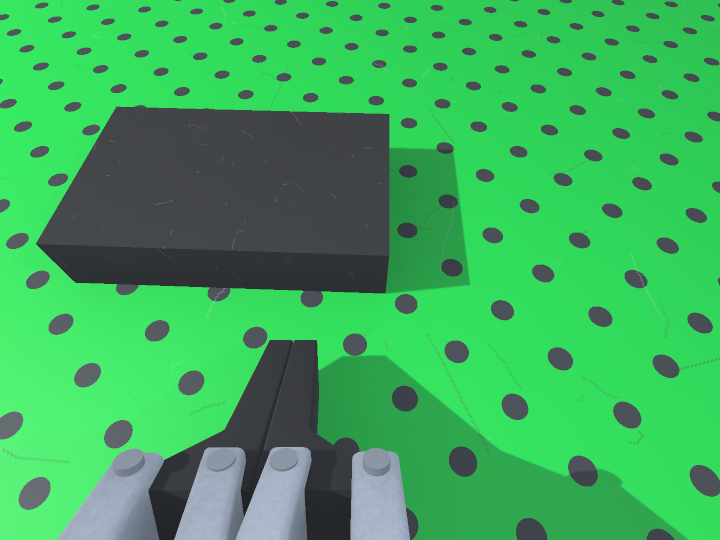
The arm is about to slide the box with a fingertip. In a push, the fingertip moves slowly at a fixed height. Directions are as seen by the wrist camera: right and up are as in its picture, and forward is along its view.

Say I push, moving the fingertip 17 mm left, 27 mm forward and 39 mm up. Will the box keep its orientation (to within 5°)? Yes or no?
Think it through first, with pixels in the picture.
The push goes from (294, 367) to (254, 231).
In the picture, it goes mostly up.
The center of mass is at (241, 193). Projected to the push's height, it's at (242, 198).
The push's line passes through the center of mass.
Pushing up, through the center of mass, slides it with almost no turn.
Answer: Yes
